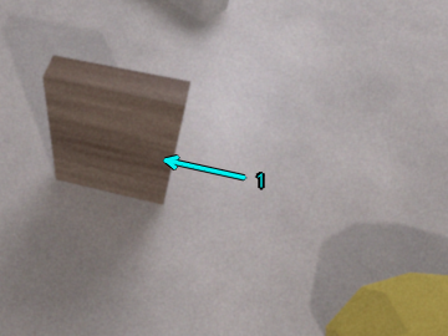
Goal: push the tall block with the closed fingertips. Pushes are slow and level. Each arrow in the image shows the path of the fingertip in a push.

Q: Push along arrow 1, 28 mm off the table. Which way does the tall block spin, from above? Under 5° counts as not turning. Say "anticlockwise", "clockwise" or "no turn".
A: no turn
